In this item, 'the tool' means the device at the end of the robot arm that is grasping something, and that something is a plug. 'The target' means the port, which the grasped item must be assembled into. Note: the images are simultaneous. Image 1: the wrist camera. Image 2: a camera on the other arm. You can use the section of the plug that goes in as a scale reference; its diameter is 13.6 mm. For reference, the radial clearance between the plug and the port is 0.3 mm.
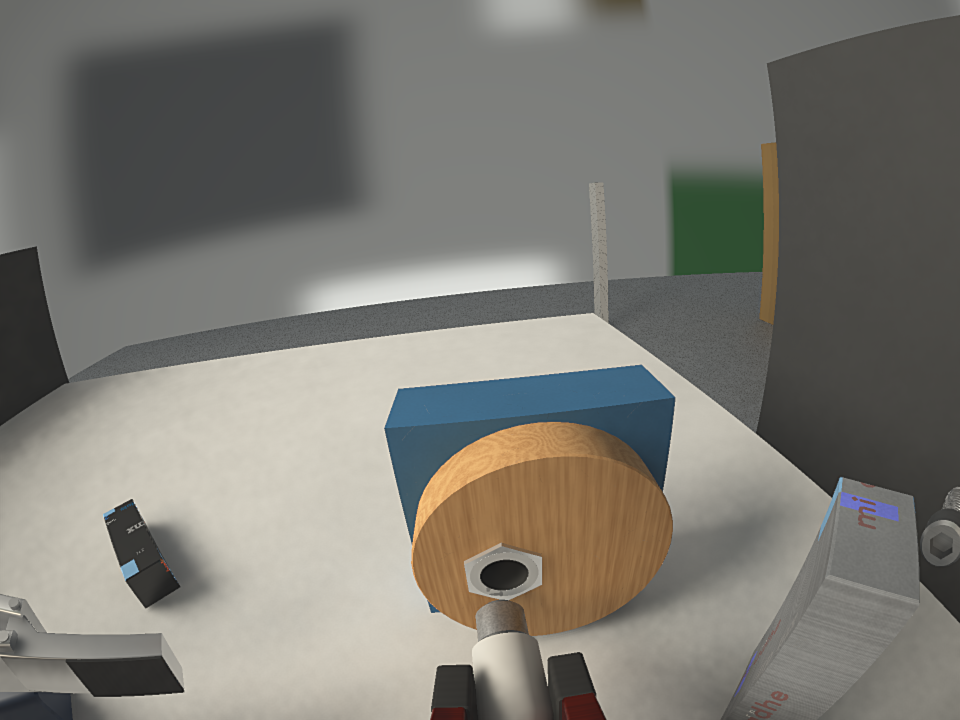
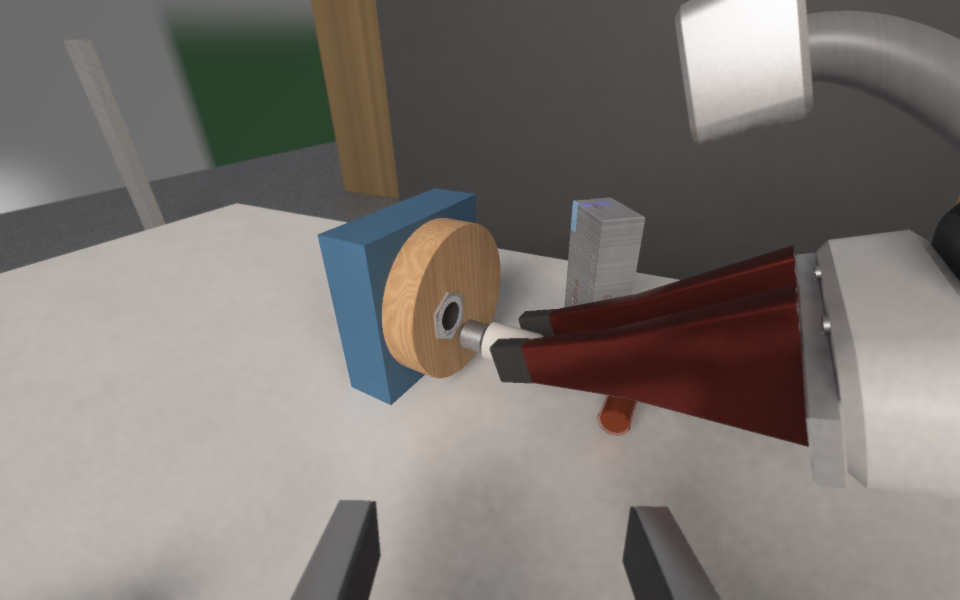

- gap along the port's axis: 8.7 mm
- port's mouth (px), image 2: x=450, y=316
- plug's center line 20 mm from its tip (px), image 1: x=508, y=668
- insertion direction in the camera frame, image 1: [-0.03, -0.34, 0.94]
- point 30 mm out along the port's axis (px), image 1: x=513, y=662
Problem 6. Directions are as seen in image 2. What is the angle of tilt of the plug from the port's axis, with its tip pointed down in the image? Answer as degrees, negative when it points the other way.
+1
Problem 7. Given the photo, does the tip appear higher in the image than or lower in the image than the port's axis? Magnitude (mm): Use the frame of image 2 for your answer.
5.4 mm lower
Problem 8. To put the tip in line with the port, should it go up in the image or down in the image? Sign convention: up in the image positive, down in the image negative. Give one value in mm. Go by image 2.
+5.4
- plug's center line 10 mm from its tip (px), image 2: x=482, y=337
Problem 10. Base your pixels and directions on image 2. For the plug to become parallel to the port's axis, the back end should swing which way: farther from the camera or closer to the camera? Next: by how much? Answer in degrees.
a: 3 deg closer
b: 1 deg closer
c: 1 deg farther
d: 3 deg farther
a
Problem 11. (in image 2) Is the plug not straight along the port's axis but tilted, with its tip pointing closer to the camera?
yes
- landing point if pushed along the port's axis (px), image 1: x=497, y=586
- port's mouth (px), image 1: x=504, y=575
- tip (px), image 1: x=499, y=609
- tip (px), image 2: x=463, y=332
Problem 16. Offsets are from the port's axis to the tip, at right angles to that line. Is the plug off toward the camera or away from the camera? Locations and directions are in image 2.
away from the camera
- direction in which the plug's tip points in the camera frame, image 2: [-0.88, -0.23, 0.42]
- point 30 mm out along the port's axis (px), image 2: x=506, y=333
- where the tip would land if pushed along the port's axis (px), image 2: x=448, y=327
